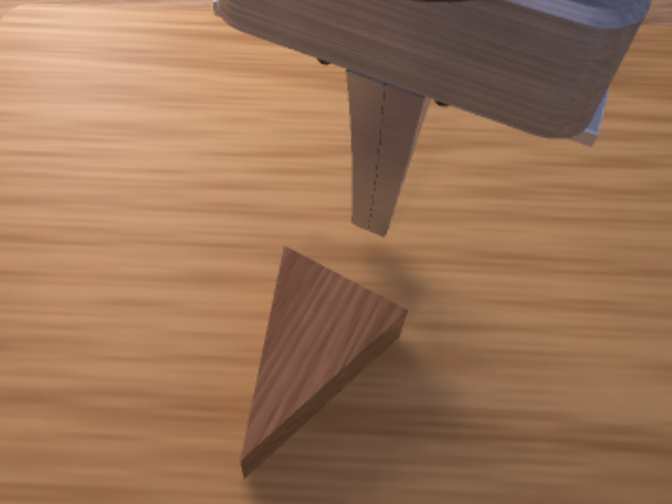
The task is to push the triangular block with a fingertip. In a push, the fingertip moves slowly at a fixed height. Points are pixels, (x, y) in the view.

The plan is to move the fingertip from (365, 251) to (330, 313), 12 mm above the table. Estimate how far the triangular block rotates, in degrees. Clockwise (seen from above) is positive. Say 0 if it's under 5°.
0
